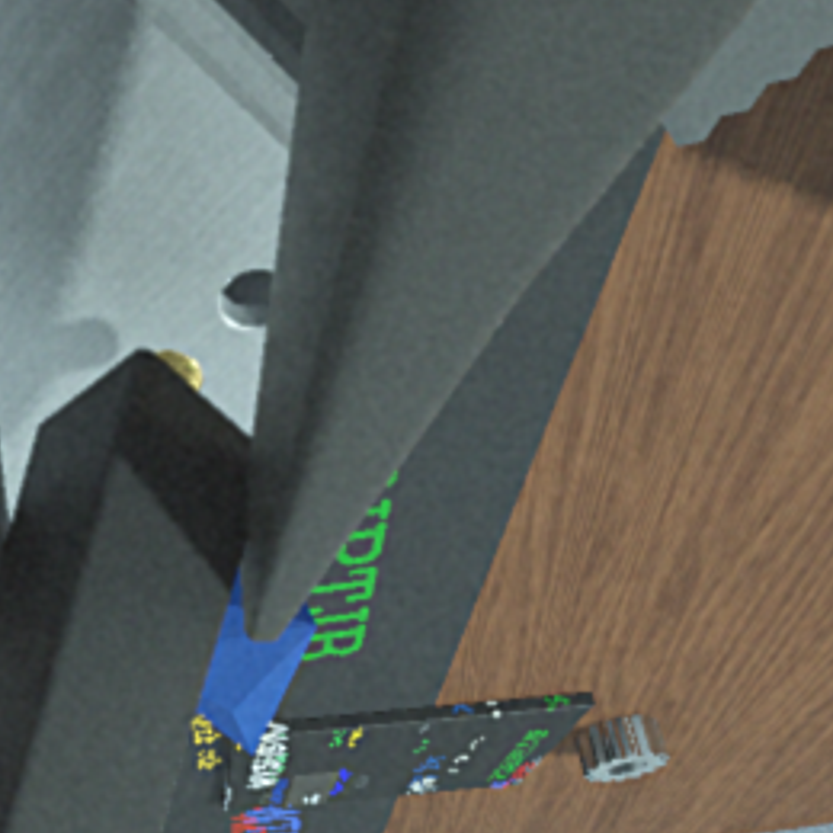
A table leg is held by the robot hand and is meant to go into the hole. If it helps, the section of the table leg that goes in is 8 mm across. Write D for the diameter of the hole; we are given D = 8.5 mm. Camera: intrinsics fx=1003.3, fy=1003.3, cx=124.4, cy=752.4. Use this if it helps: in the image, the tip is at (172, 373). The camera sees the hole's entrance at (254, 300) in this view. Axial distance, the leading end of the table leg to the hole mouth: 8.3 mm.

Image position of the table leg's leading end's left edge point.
(142, 371)
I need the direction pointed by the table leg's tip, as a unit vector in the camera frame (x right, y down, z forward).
[0.23, -0.88, 0.42]
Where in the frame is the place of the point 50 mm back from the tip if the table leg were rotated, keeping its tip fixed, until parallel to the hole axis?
(182, 733)
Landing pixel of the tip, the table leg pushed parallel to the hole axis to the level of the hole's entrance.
(170, 325)
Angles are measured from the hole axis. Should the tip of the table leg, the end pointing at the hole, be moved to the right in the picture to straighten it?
No
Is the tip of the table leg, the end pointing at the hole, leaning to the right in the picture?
Yes
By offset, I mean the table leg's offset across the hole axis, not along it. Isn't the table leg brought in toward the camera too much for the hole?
No
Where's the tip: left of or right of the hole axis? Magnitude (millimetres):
left, 10.6 mm
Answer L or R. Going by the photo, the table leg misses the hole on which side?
L
